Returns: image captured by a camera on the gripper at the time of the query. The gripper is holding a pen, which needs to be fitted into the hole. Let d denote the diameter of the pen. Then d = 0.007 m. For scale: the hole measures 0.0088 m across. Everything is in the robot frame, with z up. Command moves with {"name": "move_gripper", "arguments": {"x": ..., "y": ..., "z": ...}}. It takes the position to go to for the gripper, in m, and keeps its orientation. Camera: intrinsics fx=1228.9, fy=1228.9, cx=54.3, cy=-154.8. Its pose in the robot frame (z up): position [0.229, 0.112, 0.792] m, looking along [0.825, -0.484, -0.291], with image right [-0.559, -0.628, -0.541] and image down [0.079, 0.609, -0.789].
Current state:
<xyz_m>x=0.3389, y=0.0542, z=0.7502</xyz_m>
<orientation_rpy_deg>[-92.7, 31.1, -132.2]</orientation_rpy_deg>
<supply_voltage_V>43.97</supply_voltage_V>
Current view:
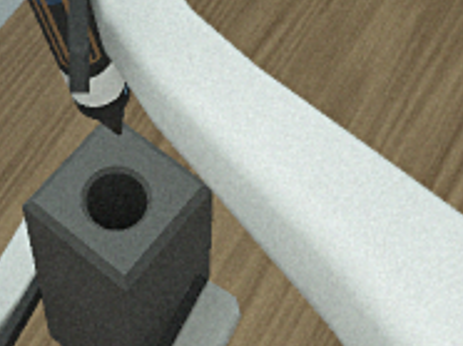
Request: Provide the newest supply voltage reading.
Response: 43.97 V
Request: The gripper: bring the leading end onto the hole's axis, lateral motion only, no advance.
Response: {"name": "move_gripper", "arguments": {"x": 0.3400, "y": 0.0543, "z": 0.7510}}
